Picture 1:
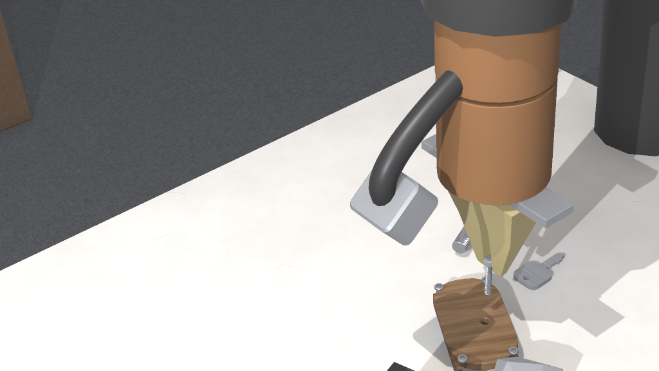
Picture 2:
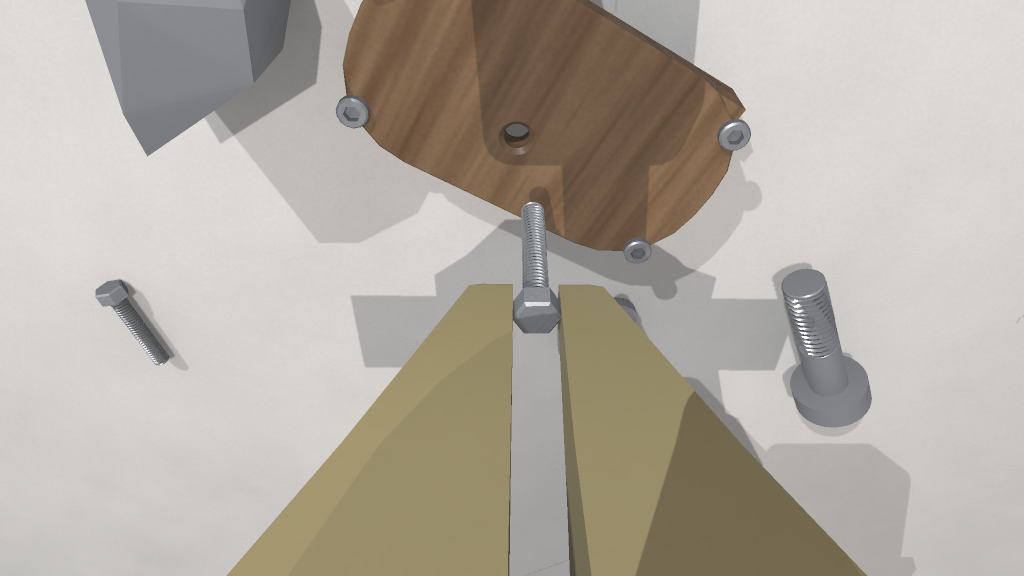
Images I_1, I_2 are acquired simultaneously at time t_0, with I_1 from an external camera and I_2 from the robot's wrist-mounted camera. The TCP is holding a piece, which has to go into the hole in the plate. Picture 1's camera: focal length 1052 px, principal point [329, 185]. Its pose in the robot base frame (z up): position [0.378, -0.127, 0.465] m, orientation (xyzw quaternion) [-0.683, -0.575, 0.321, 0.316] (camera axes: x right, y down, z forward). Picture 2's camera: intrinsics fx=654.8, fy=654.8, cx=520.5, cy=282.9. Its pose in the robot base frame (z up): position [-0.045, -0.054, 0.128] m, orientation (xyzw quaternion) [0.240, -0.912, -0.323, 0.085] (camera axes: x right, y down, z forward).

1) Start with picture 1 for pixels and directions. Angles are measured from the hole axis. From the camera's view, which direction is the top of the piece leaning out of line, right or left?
Right

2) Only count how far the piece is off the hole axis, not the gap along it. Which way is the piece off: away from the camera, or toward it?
away

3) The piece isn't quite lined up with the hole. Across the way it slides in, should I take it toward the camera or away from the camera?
toward

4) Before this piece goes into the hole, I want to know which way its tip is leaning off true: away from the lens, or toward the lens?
Toward the lens

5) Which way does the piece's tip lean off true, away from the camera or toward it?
Toward
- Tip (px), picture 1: [487, 293]
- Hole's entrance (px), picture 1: [485, 320]
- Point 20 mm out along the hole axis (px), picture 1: [485, 296]
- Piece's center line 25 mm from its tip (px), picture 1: [489, 260]
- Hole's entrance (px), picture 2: [516, 138]
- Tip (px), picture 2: [532, 210]
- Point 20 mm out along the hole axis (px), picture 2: [516, 194]
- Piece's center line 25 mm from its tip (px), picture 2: [536, 314]
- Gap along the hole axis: 17.9 mm
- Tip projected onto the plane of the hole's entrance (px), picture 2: [531, 160]
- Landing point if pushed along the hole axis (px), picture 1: [487, 314]

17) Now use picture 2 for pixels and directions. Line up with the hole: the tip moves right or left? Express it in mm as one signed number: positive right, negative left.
-2.7
